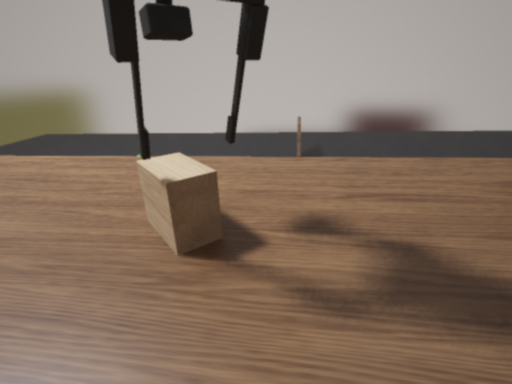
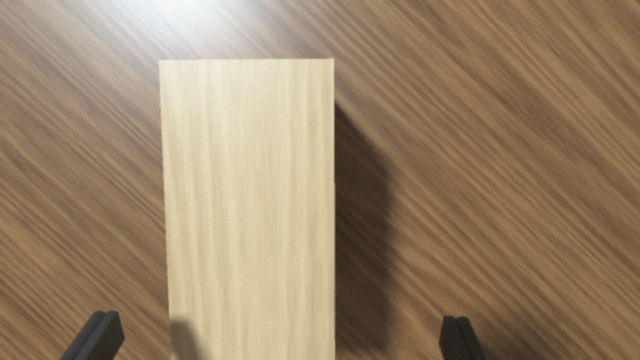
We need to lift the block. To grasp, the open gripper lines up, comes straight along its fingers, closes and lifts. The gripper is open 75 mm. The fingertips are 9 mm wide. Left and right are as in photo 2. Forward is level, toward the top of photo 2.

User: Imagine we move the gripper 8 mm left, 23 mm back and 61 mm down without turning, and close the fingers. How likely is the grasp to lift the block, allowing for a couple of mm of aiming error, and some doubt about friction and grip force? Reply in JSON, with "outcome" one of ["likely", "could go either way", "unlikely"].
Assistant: {"outcome": "could go either way"}
